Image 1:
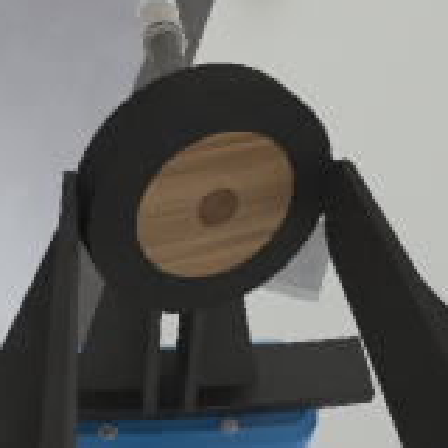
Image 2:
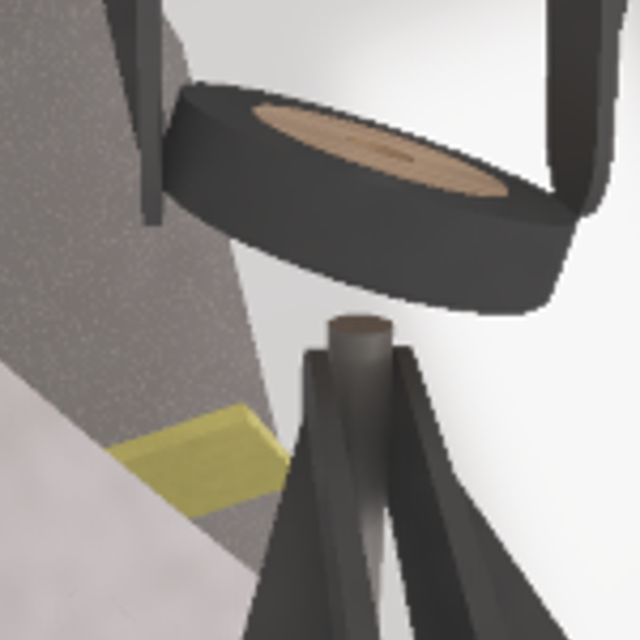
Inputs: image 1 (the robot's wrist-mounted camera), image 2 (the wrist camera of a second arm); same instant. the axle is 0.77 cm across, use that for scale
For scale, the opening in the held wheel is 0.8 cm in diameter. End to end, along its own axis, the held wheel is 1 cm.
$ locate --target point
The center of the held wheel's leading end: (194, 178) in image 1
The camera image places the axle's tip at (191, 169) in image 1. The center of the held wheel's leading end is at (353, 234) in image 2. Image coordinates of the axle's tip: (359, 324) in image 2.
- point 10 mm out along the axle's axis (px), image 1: (196, 197)
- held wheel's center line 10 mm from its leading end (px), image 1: (217, 206)
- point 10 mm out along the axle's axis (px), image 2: (362, 238)
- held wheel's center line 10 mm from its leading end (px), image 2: (380, 152)
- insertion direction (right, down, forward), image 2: [0.01, 0.99, 0.13]
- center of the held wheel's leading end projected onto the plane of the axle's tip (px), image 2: (351, 313)
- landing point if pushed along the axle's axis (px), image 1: (189, 153)

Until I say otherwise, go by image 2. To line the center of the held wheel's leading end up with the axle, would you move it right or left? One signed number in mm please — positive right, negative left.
1.0

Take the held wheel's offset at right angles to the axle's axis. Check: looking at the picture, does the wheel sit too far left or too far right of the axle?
Too far left

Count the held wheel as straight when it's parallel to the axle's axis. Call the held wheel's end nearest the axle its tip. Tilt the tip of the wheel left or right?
Right

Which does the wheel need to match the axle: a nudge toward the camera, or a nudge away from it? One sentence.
It needs a nudge toward the camera.

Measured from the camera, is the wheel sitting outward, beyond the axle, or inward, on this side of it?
Outward

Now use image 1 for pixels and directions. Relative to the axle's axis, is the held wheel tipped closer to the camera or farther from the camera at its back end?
farther

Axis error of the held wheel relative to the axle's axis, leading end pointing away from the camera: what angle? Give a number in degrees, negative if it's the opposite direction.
-4
